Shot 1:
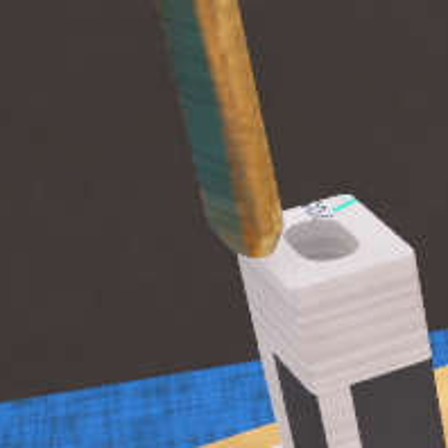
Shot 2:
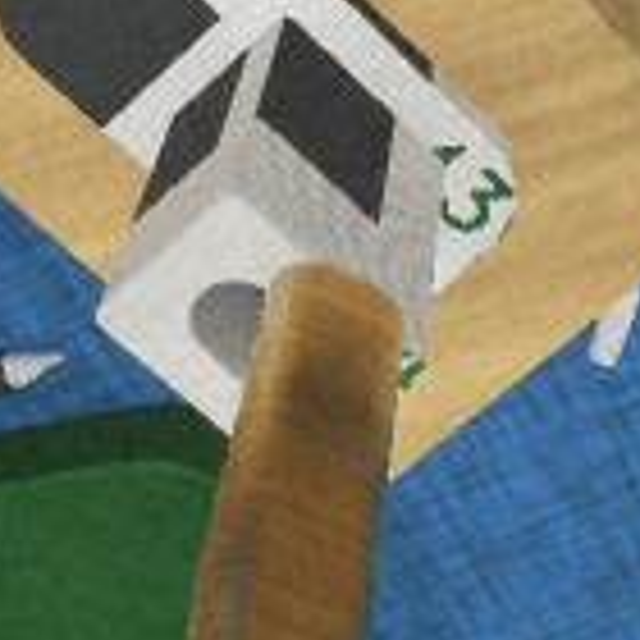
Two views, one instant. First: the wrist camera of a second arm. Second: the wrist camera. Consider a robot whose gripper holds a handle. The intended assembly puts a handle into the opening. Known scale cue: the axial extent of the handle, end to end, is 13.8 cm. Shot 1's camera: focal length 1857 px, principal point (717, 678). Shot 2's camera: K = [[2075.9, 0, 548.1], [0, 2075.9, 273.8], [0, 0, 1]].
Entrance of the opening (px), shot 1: (321, 239)
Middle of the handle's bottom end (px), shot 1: (251, 248)
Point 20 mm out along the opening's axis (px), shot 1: (295, 109)
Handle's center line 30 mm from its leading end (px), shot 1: (206, 45)
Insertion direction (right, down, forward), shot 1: [0.05, 0.78, 0.63]
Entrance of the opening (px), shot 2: (261, 343)
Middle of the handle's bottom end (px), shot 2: (340, 289)
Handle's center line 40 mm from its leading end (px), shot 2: (294, 545)
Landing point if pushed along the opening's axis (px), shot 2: (342, 281)
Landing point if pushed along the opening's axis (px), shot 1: (253, 257)
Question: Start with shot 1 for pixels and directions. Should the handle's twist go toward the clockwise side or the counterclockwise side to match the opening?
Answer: clockwise
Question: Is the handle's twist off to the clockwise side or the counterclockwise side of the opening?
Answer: counterclockwise
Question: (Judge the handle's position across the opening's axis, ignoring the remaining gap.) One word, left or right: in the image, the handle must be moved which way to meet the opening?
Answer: right
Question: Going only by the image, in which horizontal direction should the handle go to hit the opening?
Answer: Rightward
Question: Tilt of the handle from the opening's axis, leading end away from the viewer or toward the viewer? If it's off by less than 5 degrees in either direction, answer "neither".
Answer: neither
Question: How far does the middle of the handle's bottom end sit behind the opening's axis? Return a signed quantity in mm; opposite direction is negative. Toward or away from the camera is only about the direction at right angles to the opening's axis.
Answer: -2.4
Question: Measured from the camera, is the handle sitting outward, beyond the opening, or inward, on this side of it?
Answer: Inward
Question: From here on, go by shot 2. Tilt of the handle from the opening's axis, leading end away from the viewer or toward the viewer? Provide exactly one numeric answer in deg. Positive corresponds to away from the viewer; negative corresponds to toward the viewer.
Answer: 0
